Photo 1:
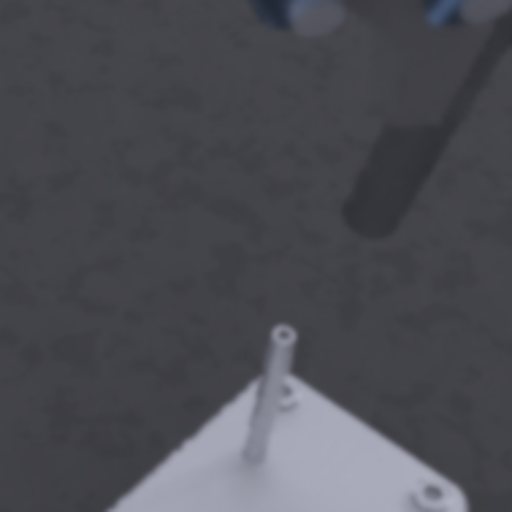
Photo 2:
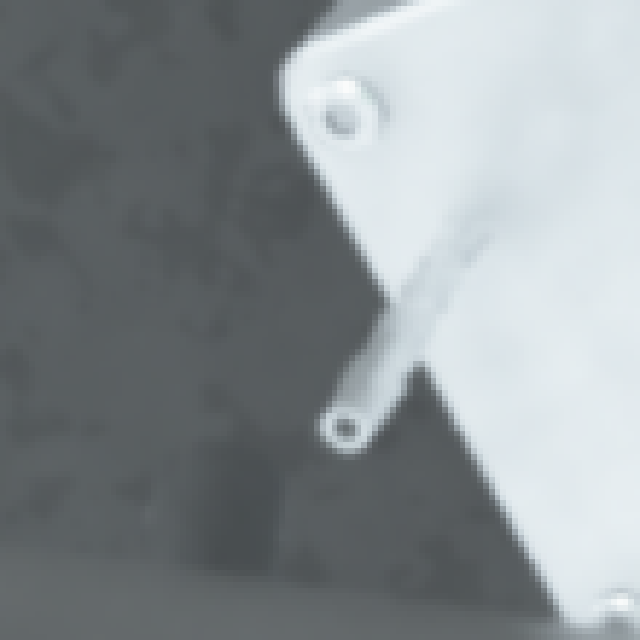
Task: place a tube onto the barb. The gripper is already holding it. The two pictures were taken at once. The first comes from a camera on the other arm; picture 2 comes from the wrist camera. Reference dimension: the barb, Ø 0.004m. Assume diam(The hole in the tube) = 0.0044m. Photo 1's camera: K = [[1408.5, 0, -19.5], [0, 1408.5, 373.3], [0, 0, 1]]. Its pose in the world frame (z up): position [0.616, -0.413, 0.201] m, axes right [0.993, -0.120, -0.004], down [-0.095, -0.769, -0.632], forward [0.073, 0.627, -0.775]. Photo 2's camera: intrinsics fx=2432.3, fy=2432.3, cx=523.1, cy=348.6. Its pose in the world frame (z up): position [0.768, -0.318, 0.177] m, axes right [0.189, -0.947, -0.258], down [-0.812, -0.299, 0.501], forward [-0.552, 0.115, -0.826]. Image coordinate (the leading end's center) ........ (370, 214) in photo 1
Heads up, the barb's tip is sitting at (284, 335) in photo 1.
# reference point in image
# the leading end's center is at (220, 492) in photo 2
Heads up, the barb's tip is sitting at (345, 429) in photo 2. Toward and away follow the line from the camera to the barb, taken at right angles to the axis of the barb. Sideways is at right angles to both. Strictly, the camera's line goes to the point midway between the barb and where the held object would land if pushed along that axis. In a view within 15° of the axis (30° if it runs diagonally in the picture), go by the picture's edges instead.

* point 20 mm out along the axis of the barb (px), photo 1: (309, 234)
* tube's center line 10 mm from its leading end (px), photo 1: (394, 173)
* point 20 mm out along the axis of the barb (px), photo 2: (237, 609)
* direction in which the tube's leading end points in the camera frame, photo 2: [0.00, -0.55, 0.83]
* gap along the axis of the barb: 20.7 mm
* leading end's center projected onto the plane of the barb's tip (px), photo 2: (337, 313)
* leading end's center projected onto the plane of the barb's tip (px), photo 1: (339, 319)
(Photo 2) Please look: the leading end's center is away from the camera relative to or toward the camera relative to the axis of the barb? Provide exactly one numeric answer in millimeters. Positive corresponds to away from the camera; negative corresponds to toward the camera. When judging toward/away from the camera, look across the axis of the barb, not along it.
-7.6
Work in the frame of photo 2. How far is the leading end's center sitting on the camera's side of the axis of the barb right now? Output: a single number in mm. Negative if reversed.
7.6
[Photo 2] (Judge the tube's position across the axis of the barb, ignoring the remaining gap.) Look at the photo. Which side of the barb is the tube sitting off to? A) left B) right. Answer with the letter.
A
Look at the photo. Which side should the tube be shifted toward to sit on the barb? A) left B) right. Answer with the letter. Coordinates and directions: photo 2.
B
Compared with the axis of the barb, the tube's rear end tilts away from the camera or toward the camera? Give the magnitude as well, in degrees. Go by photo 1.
13 deg toward
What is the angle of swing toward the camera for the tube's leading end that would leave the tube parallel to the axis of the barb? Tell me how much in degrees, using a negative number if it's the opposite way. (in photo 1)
13
